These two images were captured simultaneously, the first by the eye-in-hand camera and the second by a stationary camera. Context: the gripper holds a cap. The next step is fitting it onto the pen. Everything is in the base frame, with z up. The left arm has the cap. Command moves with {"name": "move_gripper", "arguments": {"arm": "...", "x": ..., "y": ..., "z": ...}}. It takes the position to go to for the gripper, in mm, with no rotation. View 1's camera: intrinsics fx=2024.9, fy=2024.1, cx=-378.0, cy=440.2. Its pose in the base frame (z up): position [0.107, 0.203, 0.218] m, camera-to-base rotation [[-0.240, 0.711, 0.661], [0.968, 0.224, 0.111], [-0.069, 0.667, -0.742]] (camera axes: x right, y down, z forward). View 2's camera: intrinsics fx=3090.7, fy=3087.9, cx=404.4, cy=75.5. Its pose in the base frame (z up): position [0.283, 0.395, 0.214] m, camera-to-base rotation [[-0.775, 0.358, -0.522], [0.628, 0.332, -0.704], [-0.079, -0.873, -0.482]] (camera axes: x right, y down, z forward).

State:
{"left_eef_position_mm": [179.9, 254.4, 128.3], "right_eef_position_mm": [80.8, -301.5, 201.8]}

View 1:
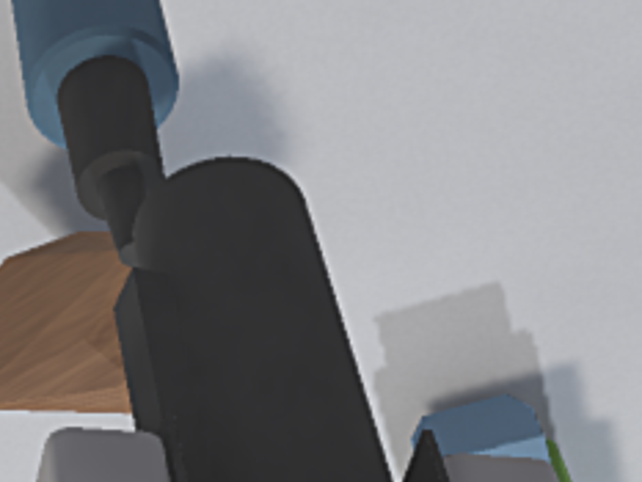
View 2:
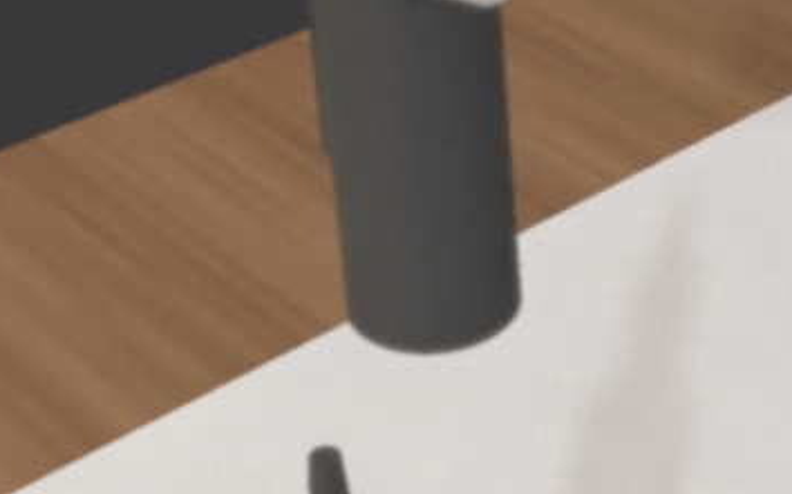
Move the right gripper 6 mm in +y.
{"name": "move_gripper", "arguments": {"arm": "right", "x": 80.8, "y": -295.5, "z": 201.8}}
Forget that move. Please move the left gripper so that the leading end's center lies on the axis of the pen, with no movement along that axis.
{"name": "move_gripper", "arguments": {"arm": "left", "x": 189.2, "y": 253.2, "z": 128.3}}
